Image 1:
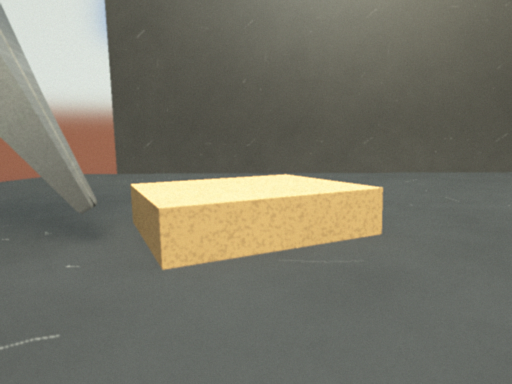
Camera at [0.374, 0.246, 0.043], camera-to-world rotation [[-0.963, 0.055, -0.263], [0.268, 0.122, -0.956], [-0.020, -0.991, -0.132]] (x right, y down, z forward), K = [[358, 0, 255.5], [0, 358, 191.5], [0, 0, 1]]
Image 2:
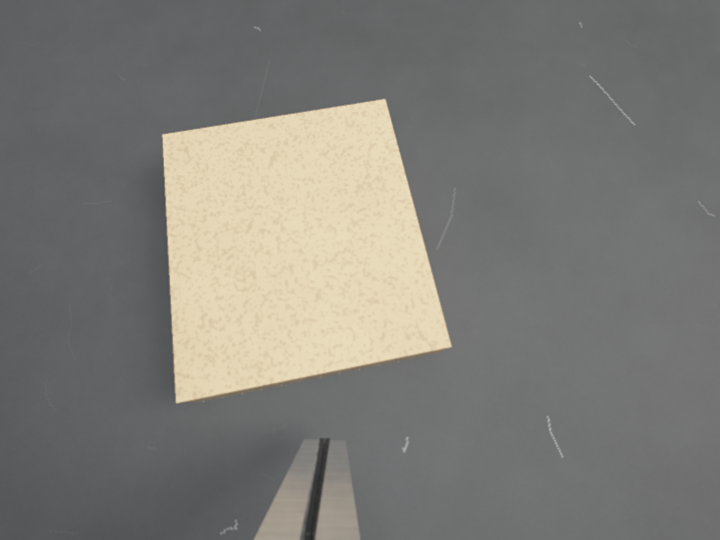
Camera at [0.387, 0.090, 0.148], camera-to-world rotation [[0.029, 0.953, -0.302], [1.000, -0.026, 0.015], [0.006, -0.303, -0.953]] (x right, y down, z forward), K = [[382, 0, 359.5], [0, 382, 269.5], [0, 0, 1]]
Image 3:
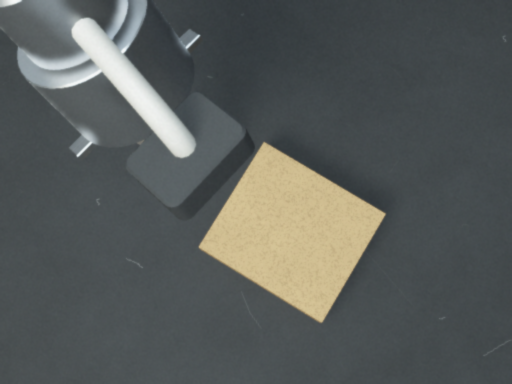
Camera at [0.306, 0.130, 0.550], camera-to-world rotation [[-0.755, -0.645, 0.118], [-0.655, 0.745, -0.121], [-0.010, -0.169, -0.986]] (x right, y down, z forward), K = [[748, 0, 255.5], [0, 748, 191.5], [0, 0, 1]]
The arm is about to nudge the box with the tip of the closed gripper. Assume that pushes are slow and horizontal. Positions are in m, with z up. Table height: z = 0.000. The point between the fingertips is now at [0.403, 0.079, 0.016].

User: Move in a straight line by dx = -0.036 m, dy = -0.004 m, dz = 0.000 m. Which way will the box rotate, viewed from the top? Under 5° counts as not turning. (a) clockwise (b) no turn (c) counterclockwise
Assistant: b
